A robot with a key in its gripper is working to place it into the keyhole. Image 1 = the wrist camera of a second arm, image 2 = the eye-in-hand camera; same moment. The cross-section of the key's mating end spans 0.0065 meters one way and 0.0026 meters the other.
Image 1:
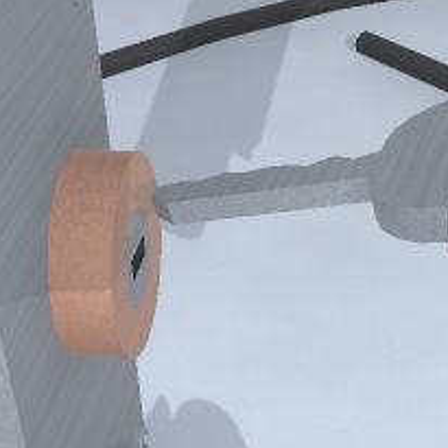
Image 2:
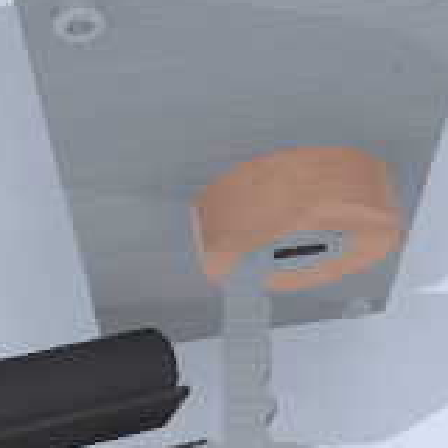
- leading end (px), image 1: (157, 202)
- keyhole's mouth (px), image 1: (138, 257)
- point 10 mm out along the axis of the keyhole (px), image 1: (216, 262)
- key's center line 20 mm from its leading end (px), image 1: (324, 180)
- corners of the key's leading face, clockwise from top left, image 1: (156, 187), (164, 208), (157, 217), (149, 196)
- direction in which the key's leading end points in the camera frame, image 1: [-0.90, -0.01, 0.44]
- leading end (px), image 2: (251, 258)
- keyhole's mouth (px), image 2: (300, 251)
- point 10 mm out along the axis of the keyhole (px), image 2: (313, 324)
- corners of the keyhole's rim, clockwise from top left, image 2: (274, 250), (327, 242), (325, 251), (273, 259)
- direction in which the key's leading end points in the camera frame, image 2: [0.00, -0.89, 0.46]
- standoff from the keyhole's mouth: 5.1 mm
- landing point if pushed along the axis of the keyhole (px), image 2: (244, 218)
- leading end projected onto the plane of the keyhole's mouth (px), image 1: (113, 200)

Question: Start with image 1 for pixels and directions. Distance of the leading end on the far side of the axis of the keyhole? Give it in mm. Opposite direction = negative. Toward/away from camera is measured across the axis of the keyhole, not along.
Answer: -12.4

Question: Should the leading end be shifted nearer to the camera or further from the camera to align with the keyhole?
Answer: further

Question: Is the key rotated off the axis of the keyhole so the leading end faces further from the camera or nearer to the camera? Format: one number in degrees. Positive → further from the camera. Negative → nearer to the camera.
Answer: 16

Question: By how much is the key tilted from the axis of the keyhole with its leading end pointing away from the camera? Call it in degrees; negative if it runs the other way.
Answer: 16

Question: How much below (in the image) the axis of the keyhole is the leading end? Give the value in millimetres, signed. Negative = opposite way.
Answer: -6.5

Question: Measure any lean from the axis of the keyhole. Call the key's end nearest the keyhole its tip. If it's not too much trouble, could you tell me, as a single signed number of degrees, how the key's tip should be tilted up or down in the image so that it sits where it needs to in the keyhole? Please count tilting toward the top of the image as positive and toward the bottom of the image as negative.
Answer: +8°

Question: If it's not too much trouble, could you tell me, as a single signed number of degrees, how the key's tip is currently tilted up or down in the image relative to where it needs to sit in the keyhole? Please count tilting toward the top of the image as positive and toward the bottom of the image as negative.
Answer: -8°
